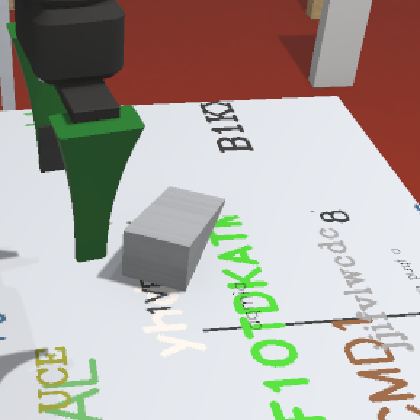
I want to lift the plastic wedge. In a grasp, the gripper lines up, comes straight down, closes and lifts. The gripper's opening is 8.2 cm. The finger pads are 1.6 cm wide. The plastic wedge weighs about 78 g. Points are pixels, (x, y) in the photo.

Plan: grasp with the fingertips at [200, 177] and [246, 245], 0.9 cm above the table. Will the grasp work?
No
